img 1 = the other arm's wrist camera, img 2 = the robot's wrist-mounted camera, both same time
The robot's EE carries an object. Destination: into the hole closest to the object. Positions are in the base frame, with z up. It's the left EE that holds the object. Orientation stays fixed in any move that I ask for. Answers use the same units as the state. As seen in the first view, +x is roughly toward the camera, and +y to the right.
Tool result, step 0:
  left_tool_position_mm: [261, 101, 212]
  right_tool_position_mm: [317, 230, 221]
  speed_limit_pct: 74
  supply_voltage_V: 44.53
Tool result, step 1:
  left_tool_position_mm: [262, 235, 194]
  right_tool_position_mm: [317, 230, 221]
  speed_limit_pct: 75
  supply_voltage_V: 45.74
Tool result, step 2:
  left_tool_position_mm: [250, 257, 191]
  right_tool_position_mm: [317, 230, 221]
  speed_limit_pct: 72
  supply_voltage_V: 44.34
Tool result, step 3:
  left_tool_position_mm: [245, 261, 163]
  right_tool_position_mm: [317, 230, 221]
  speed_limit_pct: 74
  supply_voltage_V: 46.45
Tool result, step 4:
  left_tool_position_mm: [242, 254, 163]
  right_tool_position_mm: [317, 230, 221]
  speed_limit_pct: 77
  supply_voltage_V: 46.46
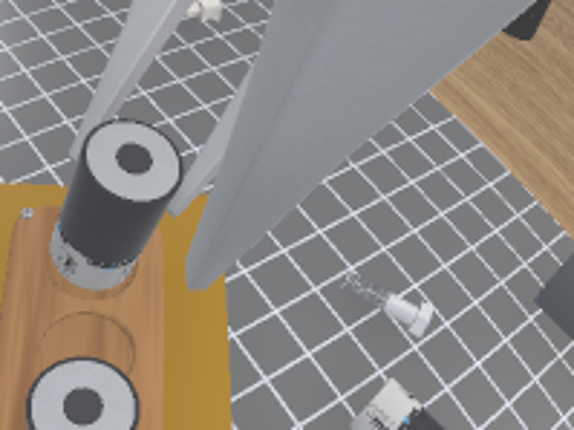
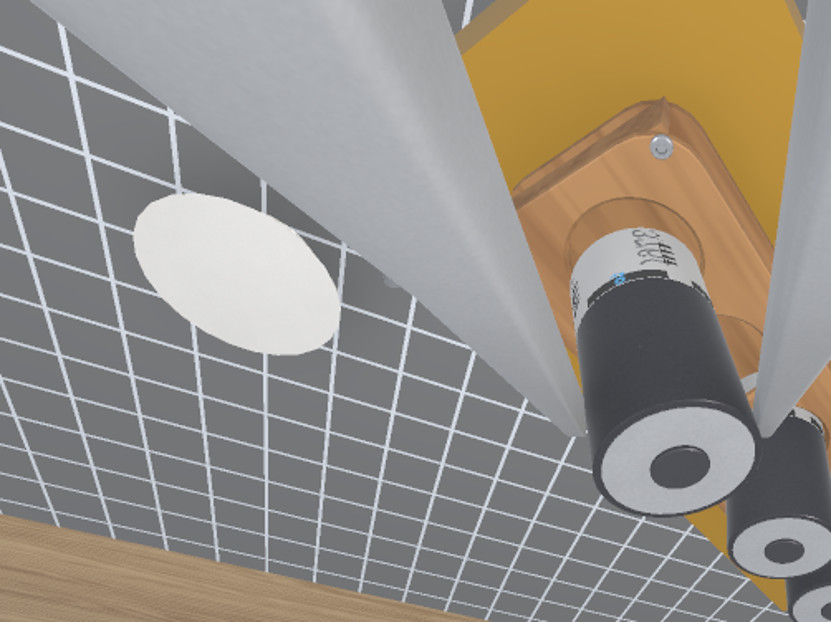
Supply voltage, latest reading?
46.46 V
